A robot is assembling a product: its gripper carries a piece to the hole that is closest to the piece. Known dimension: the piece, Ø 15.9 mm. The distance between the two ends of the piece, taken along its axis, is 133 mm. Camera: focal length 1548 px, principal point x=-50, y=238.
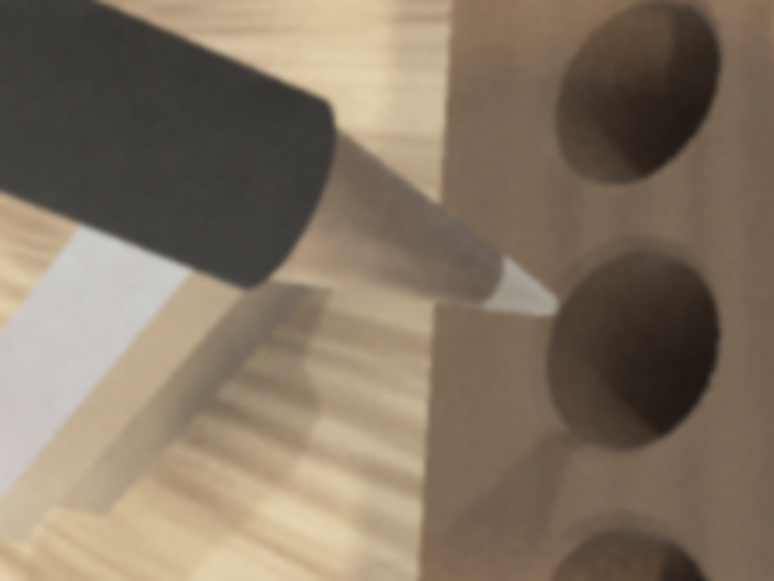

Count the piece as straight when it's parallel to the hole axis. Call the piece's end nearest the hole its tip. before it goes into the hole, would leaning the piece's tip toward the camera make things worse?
yes
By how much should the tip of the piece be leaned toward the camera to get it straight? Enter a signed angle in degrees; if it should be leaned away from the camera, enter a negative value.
-14°
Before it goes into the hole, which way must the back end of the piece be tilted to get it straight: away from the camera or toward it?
The back end must be tilted 14° toward the camera.
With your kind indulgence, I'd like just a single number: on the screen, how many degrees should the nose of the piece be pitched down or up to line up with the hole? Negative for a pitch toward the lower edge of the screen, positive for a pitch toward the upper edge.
+3°
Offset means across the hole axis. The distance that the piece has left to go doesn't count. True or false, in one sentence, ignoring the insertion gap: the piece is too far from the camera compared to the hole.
True, it is too far from the camera.
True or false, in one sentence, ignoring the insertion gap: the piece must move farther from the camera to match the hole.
False, it must not move farther from the camera.
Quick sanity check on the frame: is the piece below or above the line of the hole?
Above
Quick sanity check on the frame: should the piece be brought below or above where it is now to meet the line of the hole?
Below
